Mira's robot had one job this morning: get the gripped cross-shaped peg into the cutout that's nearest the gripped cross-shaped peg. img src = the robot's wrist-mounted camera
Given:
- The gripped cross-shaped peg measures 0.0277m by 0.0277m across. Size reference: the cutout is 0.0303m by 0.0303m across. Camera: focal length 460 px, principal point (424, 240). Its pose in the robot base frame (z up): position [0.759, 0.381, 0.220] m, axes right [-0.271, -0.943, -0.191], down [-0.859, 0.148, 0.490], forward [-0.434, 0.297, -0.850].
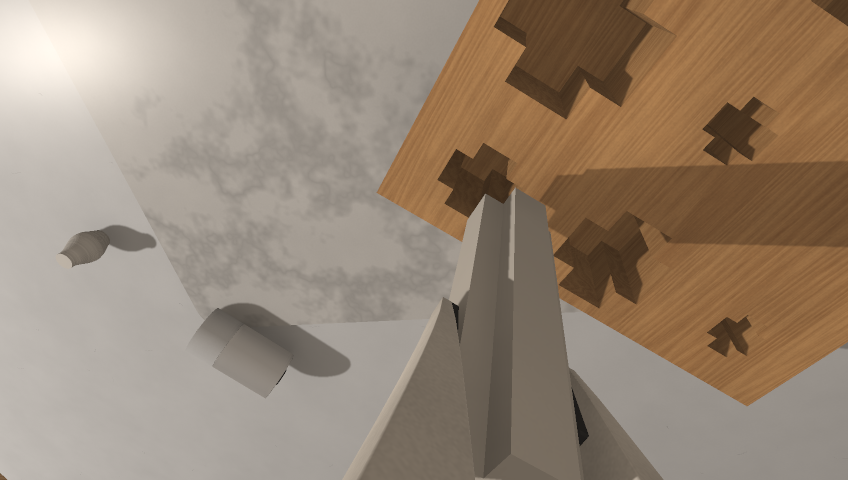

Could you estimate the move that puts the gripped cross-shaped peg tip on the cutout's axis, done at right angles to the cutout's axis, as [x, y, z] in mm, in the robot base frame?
[11.4, 10.0, 0.0]
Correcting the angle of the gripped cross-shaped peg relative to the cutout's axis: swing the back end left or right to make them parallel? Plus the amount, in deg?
left, 0.6°
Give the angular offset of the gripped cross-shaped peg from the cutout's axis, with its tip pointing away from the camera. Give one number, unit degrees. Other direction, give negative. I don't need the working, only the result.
2.2
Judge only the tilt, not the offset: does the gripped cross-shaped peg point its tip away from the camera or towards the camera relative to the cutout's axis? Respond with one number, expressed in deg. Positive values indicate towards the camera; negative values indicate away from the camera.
-2.2
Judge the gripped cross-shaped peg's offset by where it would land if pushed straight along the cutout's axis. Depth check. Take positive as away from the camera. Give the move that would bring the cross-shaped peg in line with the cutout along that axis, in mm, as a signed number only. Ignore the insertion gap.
-7.4
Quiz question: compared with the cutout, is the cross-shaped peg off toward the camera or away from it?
Away from it
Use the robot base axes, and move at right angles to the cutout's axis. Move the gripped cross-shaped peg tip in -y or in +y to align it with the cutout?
+y
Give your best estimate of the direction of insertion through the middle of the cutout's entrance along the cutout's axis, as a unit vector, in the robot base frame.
[0.00, 0.00, -1.00]
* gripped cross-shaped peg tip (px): (508, 226)
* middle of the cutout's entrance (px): (479, 184)
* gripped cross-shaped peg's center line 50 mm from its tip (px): (504, 305)
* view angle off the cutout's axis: 23.2°
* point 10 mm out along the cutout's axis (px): (477, 194)
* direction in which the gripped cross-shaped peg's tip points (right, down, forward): [0.18, -0.46, 0.87]
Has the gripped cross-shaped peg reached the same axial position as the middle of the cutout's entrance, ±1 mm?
no
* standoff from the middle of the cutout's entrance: 17.7 mm
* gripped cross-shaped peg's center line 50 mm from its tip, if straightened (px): (502, 310)
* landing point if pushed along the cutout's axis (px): (510, 205)
